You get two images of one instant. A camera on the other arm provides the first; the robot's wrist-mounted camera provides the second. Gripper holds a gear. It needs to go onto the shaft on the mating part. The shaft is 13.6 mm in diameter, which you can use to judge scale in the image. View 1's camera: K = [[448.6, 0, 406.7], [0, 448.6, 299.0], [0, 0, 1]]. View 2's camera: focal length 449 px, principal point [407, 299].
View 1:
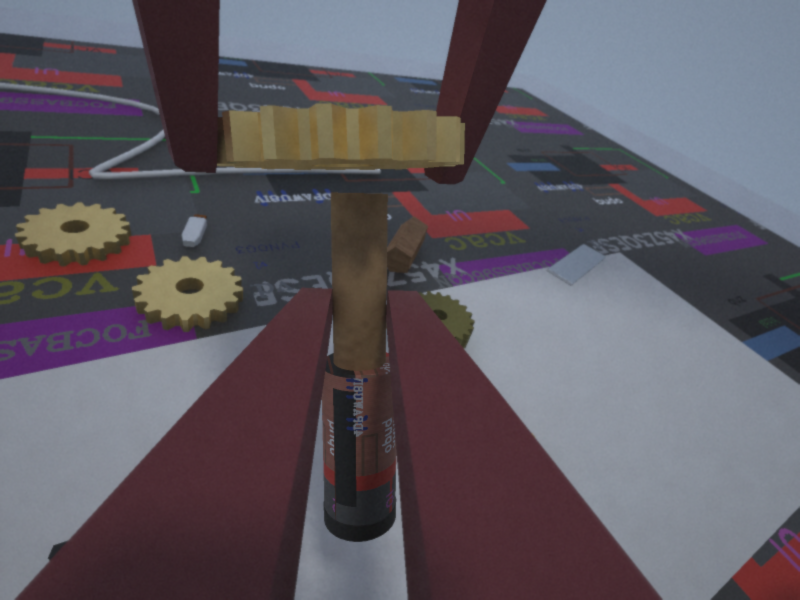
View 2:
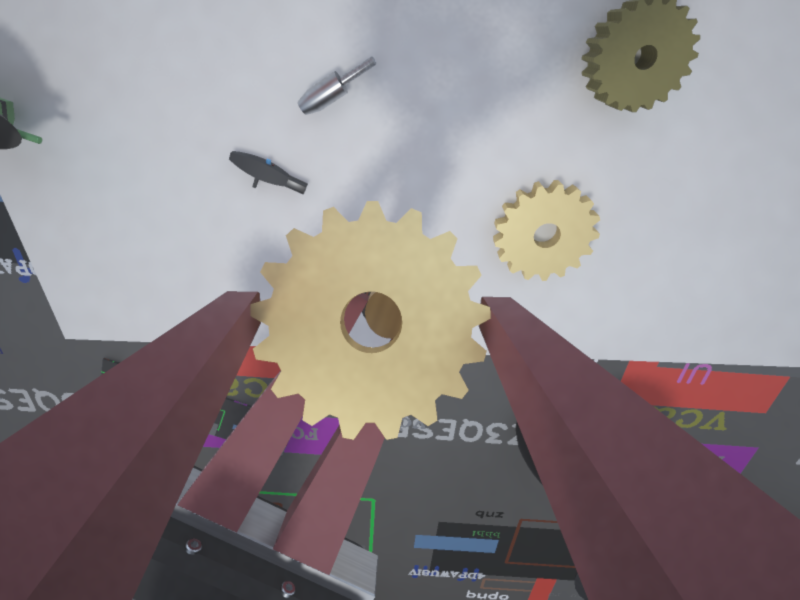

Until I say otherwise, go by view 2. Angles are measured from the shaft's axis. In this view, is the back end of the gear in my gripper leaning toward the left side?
Yes

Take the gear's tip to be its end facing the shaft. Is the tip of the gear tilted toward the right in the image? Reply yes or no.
yes

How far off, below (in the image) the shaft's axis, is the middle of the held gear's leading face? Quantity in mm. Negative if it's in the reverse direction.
1

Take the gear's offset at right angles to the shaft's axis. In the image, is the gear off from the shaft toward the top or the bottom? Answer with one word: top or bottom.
bottom

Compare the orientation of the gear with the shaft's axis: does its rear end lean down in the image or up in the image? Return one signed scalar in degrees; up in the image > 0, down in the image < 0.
1

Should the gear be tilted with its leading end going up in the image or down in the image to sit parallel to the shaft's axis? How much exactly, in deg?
up, 1°
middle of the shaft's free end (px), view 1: [359, 193]
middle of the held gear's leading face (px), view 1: [342, 165]
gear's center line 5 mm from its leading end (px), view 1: [341, 142]
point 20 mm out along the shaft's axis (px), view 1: [359, 103]
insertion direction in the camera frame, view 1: [-0.02, 0.97, 0.24]
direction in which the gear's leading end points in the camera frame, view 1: [0.01, 0.97, 0.24]
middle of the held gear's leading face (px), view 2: [372, 318]
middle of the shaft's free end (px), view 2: [391, 312]
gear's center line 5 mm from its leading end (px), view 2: [372, 320]
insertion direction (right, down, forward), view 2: [-0.07, -0.06, 1.00]
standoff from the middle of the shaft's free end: 6 mm
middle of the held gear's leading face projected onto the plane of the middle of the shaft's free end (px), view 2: [373, 316]
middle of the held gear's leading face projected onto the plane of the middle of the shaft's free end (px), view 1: [343, 193]
